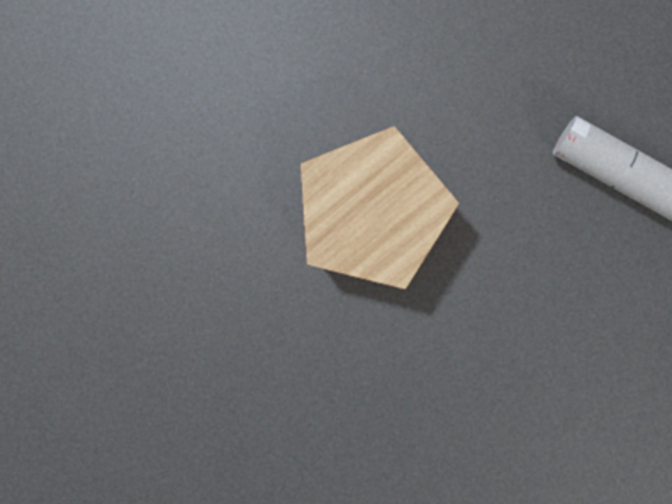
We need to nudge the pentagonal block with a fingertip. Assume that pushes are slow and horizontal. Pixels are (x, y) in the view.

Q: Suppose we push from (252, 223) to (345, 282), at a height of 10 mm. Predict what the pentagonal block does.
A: It slides, and turns counterclockwise by about 30° (seen from above).
